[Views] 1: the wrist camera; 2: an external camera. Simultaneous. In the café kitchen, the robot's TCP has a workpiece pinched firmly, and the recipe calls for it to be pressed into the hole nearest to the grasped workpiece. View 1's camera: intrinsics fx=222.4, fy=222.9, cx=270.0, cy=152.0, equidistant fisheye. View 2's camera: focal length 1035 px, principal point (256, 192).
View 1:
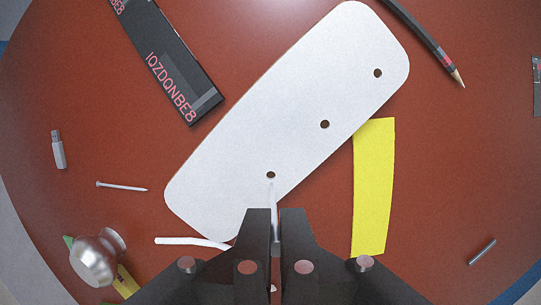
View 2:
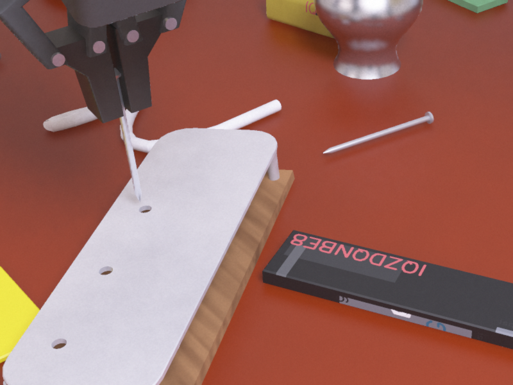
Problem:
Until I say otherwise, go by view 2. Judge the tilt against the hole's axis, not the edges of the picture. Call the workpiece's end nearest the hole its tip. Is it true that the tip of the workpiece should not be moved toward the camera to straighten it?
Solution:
No

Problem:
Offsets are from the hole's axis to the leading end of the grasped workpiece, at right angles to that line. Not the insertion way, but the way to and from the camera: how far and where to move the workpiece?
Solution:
2.6 mm closer to the camera
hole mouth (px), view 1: (270, 175)
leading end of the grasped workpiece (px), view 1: (271, 182)
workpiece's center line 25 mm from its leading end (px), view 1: (273, 201)
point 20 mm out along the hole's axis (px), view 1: (270, 193)
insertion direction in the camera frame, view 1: [0.02, -0.33, 0.94]
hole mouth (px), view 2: (145, 209)
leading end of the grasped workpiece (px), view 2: (139, 201)
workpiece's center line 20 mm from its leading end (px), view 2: (131, 161)
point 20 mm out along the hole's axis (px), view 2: (136, 166)
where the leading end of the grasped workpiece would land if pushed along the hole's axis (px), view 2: (140, 206)
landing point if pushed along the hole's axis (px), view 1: (271, 180)
